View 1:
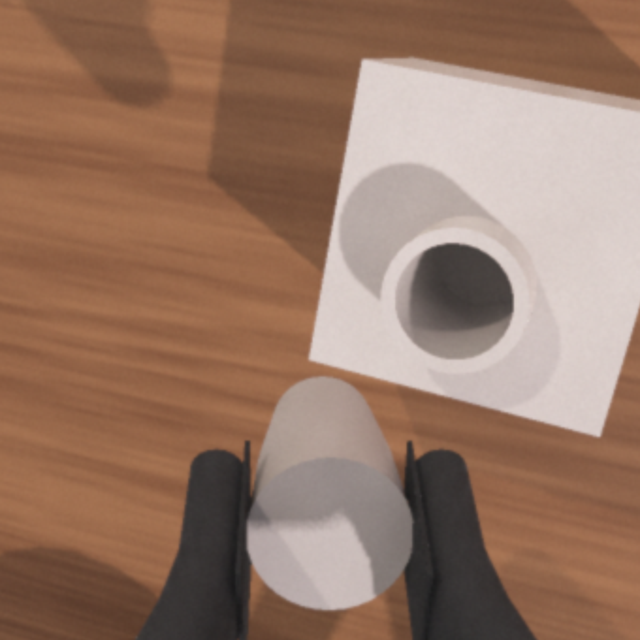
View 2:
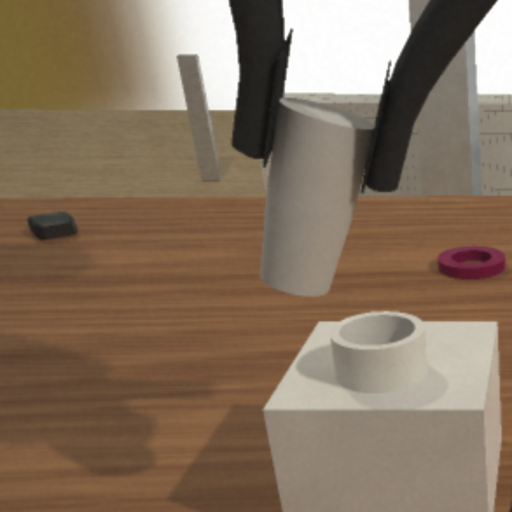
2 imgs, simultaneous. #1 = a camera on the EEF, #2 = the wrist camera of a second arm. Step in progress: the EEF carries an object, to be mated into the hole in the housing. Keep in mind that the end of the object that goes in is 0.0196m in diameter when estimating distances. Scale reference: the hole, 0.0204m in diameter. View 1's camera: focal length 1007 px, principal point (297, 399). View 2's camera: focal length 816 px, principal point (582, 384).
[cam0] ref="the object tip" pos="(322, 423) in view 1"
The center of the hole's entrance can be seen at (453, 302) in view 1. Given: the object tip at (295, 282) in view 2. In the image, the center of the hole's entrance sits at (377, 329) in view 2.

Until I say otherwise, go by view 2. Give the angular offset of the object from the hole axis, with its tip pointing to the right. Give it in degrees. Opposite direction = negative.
-18
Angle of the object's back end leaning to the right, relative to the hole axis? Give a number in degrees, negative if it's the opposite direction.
18
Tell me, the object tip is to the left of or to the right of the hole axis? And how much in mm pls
Left, 18.6 mm
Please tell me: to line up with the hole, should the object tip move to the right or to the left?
Right
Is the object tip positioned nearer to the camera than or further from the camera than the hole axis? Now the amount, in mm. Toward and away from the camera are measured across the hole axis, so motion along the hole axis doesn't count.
Nearer, 14.6 mm
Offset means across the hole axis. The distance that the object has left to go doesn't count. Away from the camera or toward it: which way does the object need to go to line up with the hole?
away
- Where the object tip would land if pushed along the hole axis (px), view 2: (307, 360)
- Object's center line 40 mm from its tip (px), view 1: (329, 532)
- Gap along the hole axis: 21.0 mm
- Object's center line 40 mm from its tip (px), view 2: (327, 117)
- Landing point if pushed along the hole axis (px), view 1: (355, 385)
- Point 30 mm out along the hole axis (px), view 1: (418, 349)
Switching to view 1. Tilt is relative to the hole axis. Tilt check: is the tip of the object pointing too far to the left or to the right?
left
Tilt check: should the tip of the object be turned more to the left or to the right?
right
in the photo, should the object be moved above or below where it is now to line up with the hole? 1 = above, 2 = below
1
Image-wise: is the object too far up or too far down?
Too far down
